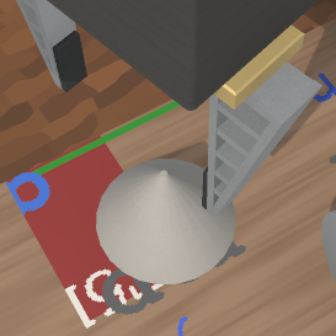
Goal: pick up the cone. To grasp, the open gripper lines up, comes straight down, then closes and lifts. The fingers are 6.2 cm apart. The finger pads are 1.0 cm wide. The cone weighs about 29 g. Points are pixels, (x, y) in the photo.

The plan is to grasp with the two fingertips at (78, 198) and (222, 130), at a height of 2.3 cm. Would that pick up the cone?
No.
